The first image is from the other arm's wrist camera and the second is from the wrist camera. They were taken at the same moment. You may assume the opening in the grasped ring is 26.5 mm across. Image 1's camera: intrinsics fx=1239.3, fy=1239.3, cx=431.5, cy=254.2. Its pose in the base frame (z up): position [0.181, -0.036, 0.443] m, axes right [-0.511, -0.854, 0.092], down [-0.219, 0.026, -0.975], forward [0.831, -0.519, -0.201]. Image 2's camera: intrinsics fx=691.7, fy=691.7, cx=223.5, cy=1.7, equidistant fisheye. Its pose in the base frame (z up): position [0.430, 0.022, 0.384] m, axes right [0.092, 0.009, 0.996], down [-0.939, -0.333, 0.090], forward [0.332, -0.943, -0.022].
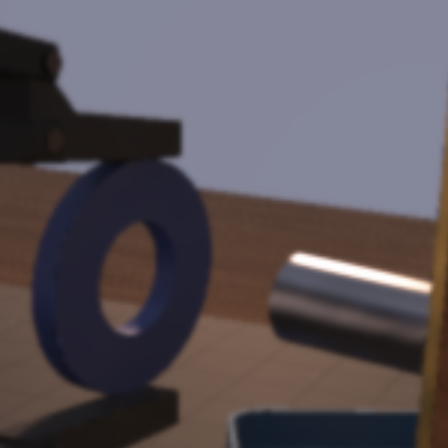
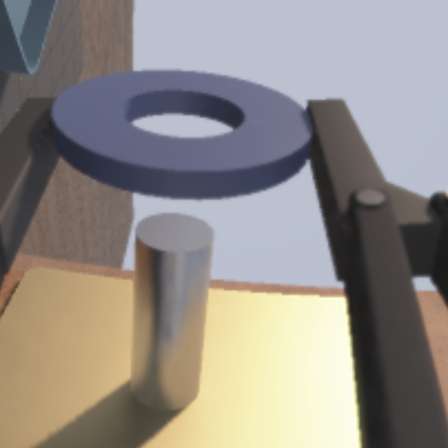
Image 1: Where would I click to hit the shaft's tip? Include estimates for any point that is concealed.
(294, 298)
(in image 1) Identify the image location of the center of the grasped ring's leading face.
(139, 277)
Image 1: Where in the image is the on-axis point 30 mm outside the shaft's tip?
(192, 274)
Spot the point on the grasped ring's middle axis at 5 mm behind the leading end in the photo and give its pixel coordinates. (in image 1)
(122, 273)
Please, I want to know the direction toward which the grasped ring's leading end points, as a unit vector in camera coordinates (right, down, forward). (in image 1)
[0.89, 0.17, -0.43]
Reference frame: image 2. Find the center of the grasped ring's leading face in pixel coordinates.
(181, 137)
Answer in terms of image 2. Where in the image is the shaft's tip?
(174, 231)
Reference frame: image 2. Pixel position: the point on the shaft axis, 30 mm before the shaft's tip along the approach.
(182, 122)
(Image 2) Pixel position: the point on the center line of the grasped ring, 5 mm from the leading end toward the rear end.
(182, 116)
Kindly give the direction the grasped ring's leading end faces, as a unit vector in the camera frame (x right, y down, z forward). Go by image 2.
[-0.08, 0.97, 0.22]
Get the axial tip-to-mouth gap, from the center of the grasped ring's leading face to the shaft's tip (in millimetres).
32.6 mm
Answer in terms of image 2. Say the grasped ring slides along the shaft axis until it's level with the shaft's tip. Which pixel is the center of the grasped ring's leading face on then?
(172, 264)
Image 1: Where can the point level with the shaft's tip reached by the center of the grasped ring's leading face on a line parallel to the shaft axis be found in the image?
(253, 305)
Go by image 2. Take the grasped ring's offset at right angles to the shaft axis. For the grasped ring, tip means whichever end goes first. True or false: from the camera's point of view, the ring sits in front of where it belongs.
True
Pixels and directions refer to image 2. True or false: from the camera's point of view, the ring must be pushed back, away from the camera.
True
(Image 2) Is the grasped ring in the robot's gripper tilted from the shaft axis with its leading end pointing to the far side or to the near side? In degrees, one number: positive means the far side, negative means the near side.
2
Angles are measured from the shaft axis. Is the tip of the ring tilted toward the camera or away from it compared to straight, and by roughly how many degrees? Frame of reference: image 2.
Away from the camera, 2°
